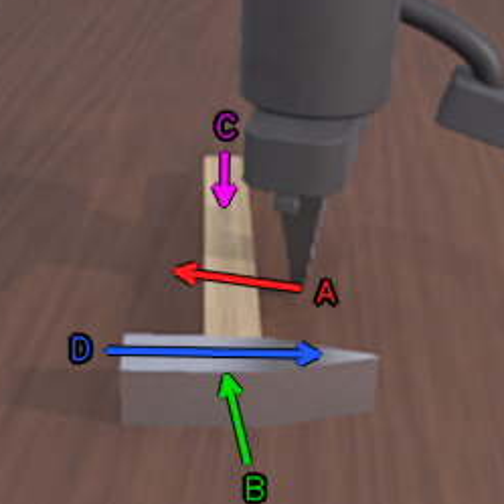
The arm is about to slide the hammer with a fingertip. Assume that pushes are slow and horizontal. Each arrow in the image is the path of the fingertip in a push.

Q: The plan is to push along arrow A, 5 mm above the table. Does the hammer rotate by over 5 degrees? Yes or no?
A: Yes
